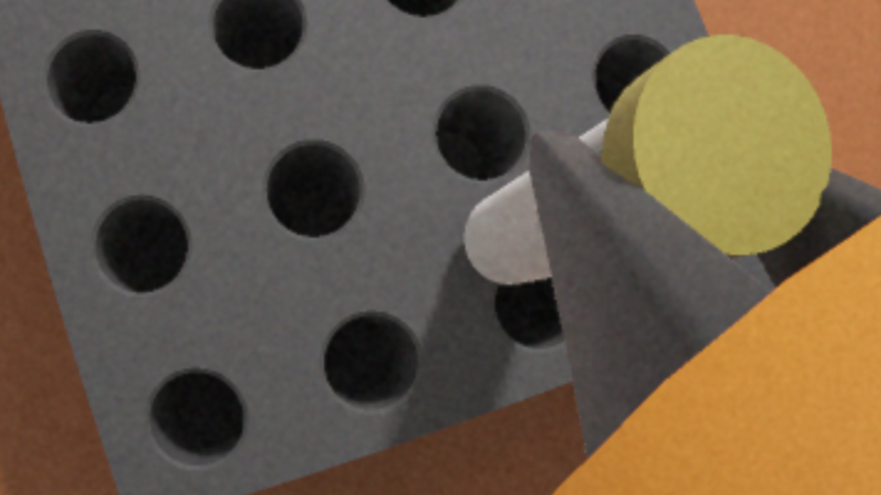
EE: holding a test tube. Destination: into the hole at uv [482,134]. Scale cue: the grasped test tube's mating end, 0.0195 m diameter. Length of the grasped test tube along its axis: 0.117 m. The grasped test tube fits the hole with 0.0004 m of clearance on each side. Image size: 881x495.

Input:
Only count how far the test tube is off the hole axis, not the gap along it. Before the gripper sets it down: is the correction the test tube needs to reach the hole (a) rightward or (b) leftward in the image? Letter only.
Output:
b
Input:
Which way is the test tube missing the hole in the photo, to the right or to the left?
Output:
It's missing it to the right.
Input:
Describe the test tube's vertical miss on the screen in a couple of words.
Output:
Too far down
